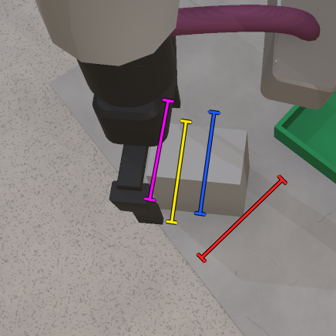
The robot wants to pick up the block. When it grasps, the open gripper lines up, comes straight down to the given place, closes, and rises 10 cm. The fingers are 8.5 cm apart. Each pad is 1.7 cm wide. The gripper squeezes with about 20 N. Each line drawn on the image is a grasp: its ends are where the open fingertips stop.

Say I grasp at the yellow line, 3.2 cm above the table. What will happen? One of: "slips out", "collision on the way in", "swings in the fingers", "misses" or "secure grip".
secure grip
